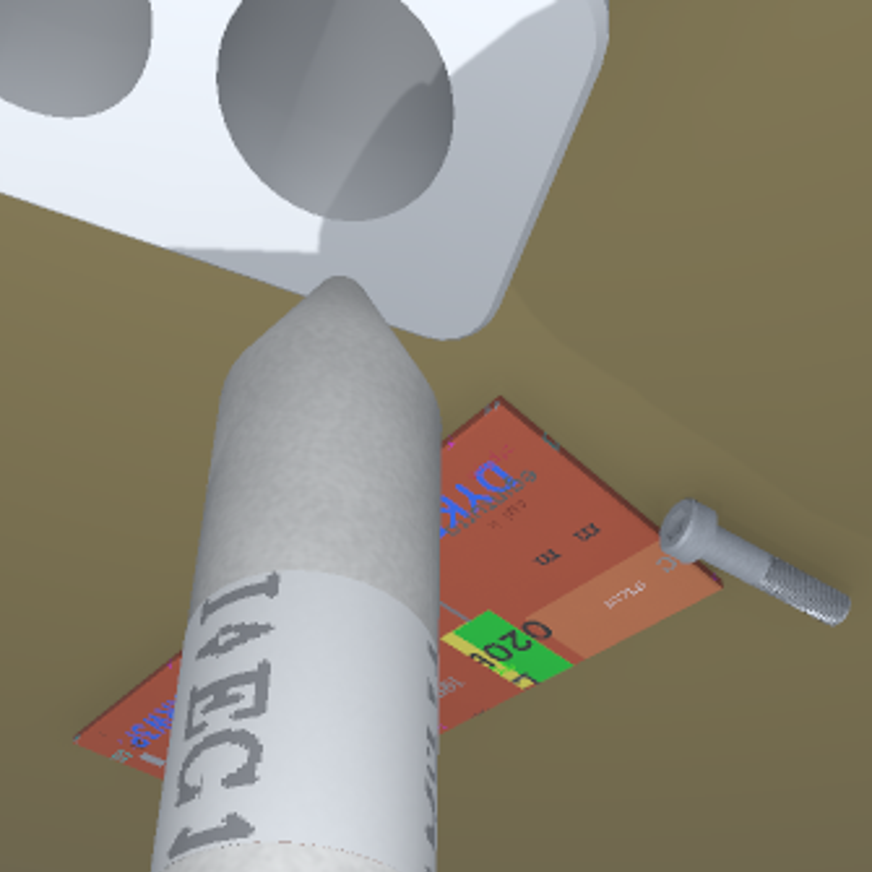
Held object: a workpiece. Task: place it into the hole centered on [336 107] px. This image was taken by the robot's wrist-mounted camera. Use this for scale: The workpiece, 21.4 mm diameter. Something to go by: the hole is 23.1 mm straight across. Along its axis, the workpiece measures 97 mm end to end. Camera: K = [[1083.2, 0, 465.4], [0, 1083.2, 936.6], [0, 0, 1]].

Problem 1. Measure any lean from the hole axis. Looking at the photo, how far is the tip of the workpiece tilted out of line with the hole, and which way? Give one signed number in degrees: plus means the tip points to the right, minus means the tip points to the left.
-2°
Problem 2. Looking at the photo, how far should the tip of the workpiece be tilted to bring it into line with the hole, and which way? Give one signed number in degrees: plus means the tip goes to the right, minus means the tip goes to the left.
2°
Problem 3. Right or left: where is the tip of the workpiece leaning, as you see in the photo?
left
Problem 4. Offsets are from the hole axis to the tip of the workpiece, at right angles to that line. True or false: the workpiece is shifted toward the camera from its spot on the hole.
False
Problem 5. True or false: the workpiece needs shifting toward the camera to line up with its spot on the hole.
True
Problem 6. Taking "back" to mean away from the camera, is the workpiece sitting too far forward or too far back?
too far back
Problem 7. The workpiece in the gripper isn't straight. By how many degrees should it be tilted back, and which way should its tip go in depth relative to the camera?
7°, tip toward the camera
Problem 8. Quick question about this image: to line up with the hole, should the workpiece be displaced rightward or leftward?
It should be displaced leftward.
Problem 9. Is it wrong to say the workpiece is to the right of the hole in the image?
No
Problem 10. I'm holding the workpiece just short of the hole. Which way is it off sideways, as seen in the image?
Right.
